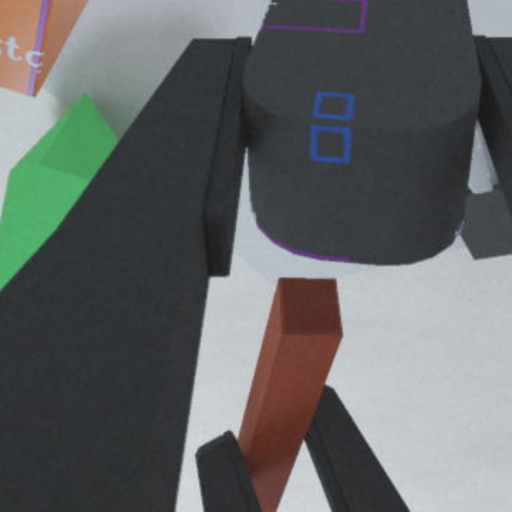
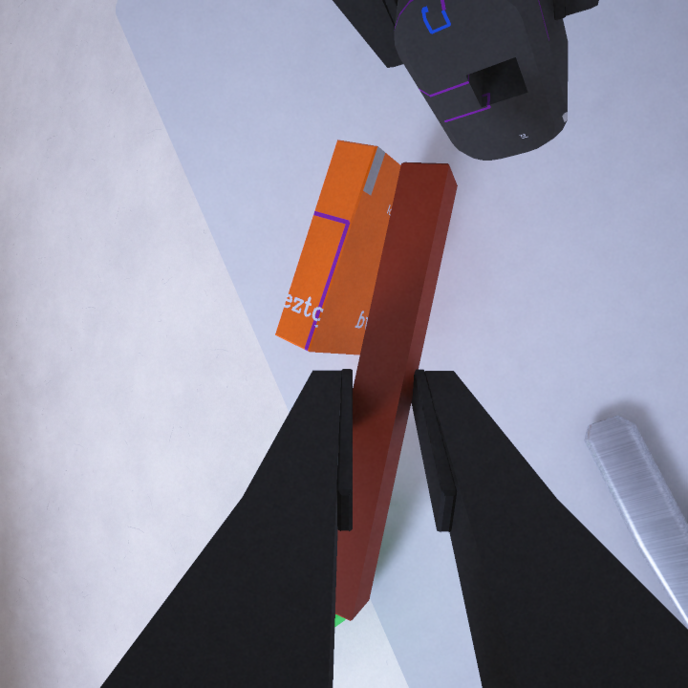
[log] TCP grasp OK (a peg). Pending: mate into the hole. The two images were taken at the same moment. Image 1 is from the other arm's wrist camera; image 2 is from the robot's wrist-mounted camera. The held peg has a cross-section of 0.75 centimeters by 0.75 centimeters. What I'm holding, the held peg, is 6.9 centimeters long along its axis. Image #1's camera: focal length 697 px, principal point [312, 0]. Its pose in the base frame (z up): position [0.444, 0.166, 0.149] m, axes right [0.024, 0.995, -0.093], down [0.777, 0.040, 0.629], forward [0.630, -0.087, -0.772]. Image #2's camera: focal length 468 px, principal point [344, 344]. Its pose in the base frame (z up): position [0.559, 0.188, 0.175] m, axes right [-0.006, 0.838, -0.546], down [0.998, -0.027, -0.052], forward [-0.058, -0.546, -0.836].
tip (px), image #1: [310, 303]
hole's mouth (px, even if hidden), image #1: [382, 153]
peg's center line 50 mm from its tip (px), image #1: [257, 472]
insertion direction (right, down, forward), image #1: [0.00, -0.89, -0.45]
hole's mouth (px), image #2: [497, 84]
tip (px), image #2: [430, 172]
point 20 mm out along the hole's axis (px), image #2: [491, 188]
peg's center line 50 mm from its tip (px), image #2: [364, 480]
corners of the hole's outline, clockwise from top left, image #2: [465, 75], [515, 57], [528, 92], [481, 107]
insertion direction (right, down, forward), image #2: [0.12, -0.96, 0.23]
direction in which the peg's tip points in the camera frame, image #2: [0.21, -0.98, 0.02]
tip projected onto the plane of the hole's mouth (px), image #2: [439, 73]
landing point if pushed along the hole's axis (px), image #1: [309, 184]
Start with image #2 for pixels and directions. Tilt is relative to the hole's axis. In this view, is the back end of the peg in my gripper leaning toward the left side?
Yes
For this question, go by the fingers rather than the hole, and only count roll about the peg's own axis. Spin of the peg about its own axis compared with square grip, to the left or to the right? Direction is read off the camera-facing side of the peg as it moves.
left
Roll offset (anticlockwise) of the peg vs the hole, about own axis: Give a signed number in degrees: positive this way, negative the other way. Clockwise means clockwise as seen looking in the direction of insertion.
-13
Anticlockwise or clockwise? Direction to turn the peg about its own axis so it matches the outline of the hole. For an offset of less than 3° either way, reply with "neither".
anticlockwise
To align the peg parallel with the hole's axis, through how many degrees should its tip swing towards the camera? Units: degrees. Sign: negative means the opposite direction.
-11
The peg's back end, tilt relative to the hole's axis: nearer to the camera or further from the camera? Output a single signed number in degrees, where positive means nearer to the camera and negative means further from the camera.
-11
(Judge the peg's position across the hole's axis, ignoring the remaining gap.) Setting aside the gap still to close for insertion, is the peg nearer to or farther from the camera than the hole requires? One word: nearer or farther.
nearer
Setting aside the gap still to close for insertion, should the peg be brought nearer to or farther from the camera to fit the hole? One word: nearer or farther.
farther
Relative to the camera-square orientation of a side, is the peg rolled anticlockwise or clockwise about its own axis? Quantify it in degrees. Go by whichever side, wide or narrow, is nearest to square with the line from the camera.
anticlockwise, 18°
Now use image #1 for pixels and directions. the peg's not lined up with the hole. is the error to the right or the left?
to the left
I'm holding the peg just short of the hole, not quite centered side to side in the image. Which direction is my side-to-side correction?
Rightward.
